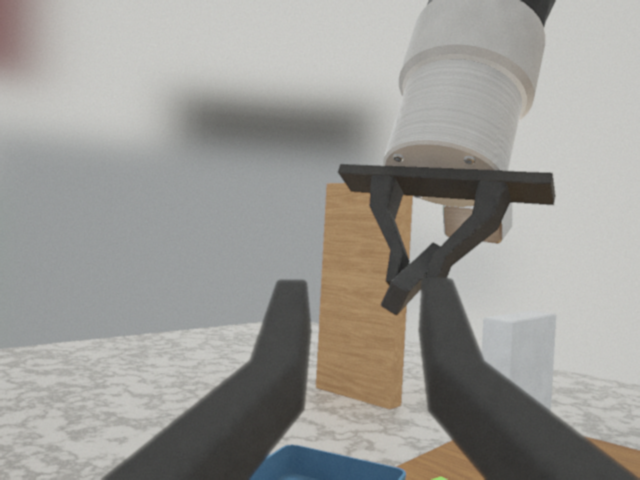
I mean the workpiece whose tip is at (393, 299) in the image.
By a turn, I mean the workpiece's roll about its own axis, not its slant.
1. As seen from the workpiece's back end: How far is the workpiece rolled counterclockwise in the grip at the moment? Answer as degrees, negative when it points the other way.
+25.5

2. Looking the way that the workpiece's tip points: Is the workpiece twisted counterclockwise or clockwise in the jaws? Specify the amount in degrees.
Counterclockwise, 25.5 degrees

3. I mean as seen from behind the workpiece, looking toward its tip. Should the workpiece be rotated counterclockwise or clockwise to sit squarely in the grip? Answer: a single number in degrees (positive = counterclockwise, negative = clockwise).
-25.5

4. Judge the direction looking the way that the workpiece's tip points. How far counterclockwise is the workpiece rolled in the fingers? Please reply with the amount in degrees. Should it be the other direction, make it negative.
+25.5
